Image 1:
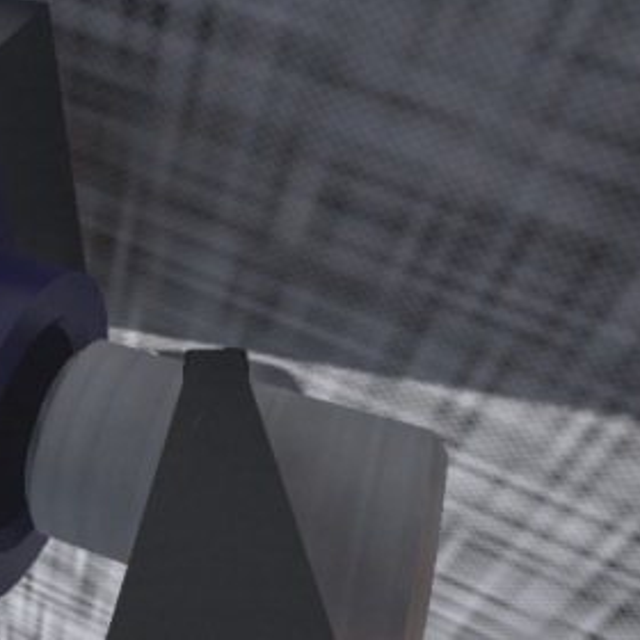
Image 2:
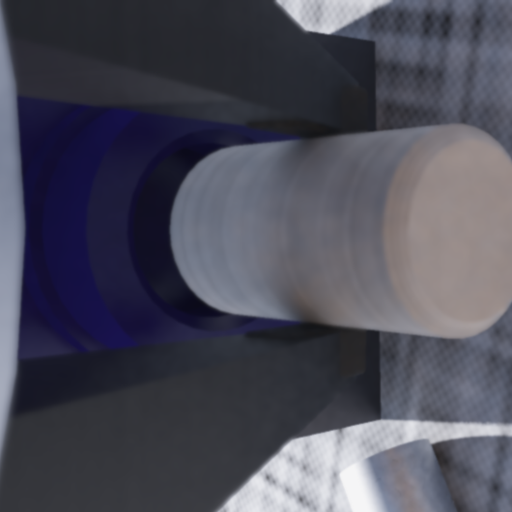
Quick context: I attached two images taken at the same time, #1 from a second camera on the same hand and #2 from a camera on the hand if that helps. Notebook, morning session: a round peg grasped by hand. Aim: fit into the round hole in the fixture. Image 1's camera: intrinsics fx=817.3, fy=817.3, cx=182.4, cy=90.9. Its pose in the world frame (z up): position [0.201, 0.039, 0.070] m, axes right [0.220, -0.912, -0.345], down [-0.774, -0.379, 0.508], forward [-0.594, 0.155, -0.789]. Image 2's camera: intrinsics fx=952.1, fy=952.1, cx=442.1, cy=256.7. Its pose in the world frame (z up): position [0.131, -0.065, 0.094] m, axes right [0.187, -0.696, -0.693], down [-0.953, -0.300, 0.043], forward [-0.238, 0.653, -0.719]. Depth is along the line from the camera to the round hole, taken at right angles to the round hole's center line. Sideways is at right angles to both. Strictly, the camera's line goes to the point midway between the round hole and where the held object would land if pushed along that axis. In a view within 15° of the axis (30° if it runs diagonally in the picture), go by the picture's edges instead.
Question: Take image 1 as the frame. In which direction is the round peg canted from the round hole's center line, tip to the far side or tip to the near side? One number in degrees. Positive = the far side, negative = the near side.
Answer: 0
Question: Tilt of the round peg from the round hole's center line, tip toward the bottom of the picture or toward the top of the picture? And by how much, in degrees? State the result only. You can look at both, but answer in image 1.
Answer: 0°
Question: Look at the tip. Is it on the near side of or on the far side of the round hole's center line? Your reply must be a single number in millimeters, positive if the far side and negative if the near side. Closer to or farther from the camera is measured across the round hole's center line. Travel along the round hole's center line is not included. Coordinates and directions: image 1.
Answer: +0.5
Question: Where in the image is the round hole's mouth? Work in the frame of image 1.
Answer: [41, 429]
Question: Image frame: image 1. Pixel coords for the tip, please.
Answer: [65, 429]
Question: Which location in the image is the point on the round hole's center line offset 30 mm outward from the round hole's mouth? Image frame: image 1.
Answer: [248, 494]
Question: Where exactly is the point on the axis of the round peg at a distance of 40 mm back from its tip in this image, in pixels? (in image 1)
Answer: [354, 521]
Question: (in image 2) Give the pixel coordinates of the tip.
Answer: [238, 230]
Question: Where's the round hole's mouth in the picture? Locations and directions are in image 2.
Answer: [221, 230]
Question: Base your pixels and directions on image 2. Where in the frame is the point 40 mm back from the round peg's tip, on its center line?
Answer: [419, 231]
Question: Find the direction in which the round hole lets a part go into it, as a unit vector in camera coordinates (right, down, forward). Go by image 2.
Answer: [-0.72, -0.02, 0.69]
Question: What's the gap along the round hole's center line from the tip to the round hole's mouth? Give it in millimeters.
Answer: 3.3 mm
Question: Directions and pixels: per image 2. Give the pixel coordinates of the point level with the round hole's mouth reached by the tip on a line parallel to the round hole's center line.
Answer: [226, 230]
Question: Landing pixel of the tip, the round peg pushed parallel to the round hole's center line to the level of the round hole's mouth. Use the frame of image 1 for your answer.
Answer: [44, 423]
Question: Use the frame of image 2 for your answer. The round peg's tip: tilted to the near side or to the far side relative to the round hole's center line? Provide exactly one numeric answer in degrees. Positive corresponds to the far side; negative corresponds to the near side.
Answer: 0
